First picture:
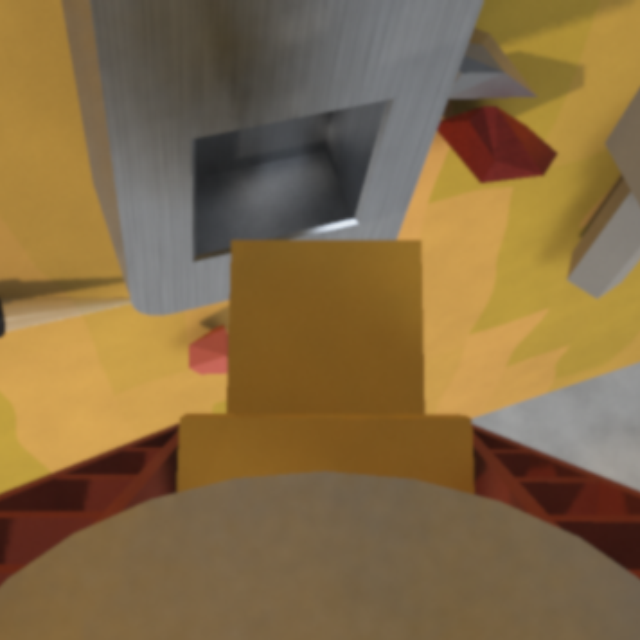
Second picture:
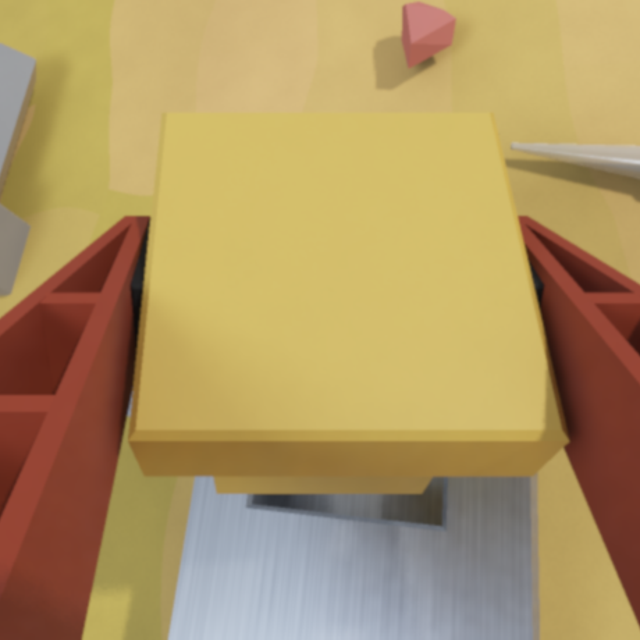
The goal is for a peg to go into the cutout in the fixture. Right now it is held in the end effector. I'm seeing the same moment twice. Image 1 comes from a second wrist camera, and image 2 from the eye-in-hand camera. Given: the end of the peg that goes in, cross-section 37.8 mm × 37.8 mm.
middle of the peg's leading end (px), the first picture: [325, 277]
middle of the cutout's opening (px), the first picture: [285, 186]
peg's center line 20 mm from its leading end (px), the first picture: [325, 364]
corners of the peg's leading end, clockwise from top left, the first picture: [231, 240], [421, 239], [404, 307], [247, 307]
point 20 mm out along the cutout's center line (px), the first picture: [314, 257]
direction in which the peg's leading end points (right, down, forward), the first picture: [0.01, -0.98, 0.21]
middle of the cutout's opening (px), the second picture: [349, 414]
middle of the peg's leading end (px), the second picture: [315, 395]
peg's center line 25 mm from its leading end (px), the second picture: [323, 340]
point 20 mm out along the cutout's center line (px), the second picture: [325, 393]
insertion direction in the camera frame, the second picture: [0.34, 0.43, 0.83]
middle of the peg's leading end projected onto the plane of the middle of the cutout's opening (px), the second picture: [348, 423]
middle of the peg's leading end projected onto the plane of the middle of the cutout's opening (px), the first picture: [286, 181]
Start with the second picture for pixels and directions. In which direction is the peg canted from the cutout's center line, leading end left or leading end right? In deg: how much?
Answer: 20° left
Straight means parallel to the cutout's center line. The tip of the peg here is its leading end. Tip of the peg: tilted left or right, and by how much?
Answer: Left by 20°
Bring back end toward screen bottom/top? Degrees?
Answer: Toward screen bottom, 7°
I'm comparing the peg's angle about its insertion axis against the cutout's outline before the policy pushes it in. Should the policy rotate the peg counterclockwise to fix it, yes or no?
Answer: No.
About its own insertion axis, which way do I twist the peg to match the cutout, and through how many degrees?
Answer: Clockwise, through 9 degrees.
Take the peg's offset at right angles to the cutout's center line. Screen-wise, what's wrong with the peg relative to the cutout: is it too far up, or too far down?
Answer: It's too far down on the screen.
